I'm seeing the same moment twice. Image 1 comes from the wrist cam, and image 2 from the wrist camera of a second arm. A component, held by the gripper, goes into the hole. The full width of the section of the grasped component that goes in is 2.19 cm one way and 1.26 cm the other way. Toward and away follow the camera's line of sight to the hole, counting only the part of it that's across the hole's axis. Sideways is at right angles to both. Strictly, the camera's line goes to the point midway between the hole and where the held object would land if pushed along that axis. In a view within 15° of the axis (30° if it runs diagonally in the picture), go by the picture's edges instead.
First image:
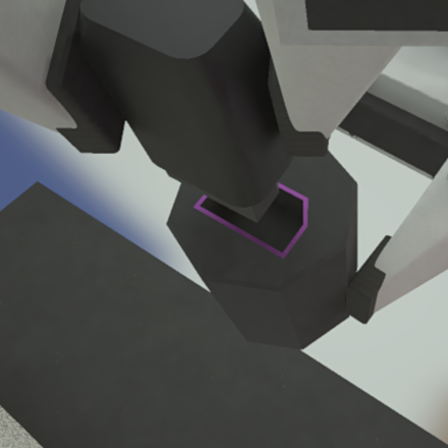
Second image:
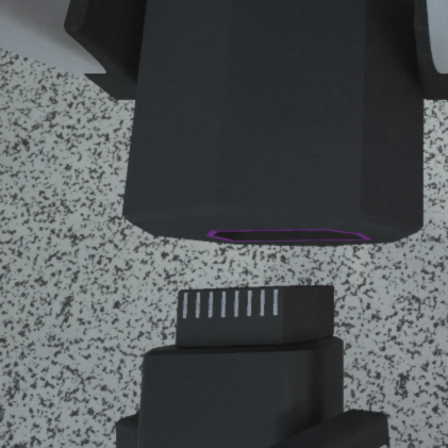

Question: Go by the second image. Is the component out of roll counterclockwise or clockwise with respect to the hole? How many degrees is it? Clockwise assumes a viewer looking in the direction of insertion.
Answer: 2.0° counterclockwise
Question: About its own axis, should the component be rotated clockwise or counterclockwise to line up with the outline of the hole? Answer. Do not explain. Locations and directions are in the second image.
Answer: Clockwise
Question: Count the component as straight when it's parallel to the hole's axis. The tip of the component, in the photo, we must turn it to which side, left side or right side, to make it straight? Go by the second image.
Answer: right
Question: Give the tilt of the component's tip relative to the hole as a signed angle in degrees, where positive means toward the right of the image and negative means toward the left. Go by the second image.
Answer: -1.9°
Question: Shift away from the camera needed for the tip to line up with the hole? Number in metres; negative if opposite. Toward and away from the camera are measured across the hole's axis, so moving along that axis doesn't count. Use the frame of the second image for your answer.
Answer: -0.0020
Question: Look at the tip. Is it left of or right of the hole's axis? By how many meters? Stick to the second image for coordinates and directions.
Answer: 0.0047 m left
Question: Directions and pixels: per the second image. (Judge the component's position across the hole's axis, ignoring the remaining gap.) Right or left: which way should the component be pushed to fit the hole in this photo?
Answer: It should be pushed to the right.
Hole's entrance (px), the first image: [257, 206]
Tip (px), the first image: [230, 176]
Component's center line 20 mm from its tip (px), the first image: [204, 112]
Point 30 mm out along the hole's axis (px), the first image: [224, 112]
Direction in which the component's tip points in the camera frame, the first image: [0.02, 0.42, 0.91]
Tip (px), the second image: [251, 287]
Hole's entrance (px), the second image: [286, 235]
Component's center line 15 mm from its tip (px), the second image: [248, 390]
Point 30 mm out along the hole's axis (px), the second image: [275, 443]
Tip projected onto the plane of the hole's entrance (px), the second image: [254, 236]
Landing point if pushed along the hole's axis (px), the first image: [238, 196]
